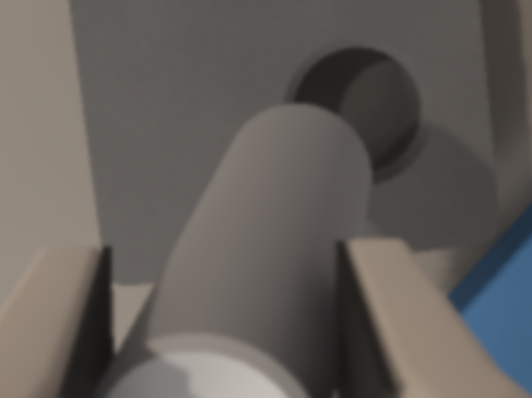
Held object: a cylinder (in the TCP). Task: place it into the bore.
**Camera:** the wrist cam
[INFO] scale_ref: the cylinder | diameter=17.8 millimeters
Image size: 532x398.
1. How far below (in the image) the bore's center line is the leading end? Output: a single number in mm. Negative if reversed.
+0.6
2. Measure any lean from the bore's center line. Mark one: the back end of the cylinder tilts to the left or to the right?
left
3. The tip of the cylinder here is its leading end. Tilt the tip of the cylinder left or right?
Left
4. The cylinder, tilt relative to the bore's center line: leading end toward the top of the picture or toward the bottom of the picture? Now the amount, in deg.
Up, 5°
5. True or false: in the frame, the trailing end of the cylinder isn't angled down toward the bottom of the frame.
False
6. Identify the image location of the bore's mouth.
x=358, y=112
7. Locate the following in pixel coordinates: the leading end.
x=298, y=172
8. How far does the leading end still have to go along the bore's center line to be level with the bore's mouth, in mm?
Hard to tell when looking along the axis: probably 34 to 55 mm. A side view would help.
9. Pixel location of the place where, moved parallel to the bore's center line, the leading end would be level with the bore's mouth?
x=283, y=116
